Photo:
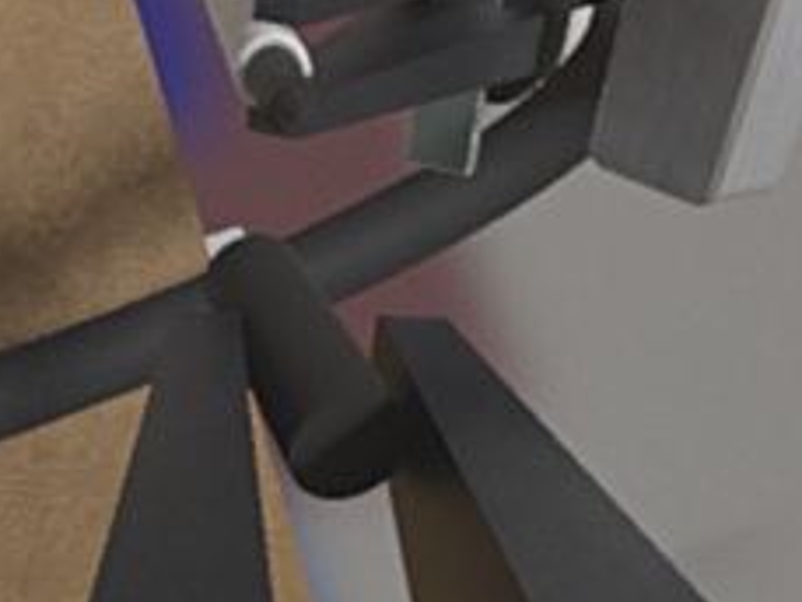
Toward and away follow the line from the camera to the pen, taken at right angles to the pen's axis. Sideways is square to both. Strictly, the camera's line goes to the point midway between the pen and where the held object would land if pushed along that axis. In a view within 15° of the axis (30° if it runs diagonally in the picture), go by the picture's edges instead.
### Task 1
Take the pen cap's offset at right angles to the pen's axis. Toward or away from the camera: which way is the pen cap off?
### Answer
Away from the camera
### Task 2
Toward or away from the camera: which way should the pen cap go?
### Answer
Toward the camera
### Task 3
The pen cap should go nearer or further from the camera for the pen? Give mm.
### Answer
Nearer, 6 mm.
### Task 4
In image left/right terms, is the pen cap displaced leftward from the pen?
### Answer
Yes
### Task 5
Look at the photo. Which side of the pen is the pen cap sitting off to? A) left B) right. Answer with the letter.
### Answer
A
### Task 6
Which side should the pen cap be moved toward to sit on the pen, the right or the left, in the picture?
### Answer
right
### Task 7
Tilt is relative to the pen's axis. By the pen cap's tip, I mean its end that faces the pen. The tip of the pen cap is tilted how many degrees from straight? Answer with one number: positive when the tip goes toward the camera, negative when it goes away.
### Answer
+4°
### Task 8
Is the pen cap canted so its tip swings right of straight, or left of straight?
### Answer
Left
